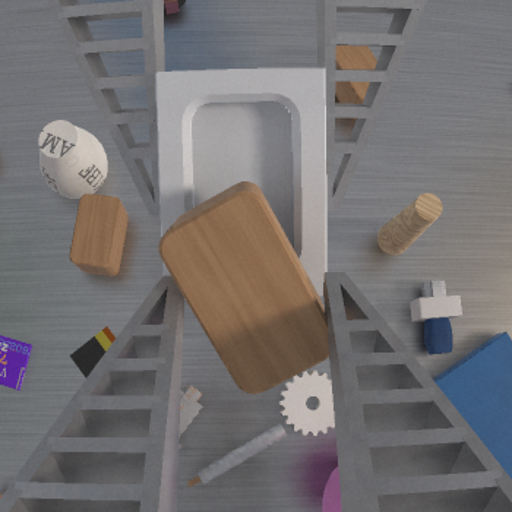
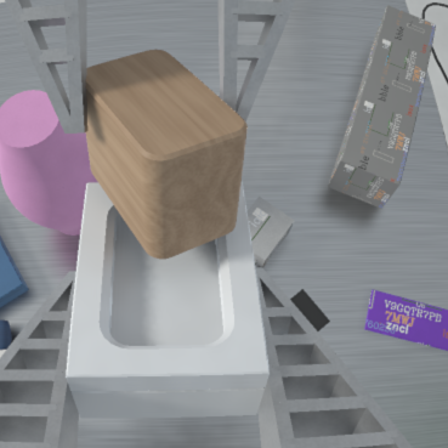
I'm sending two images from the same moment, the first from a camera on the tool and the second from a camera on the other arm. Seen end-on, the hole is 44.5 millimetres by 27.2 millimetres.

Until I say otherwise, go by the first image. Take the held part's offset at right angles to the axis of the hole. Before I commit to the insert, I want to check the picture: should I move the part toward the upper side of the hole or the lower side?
Move it toward the upper side in the picture.
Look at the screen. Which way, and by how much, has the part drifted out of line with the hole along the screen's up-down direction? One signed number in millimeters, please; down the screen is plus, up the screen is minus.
+22 mm
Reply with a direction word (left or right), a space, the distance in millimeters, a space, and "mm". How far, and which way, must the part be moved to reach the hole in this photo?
left 2 mm
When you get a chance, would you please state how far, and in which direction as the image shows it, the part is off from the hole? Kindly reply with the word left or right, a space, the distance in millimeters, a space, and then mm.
right 2 mm
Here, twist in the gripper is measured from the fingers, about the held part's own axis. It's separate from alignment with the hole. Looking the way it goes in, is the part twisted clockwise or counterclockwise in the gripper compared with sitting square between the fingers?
It's twisted counterclockwise in the gripper.
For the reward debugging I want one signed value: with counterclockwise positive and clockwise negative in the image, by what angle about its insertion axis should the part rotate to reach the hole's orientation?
-27.6°
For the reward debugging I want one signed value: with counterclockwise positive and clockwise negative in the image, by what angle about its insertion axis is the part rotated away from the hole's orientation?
27.6°
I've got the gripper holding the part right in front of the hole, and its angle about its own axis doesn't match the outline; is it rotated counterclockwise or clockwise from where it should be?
It's rotated 27.6° counterclockwise from where it should be.
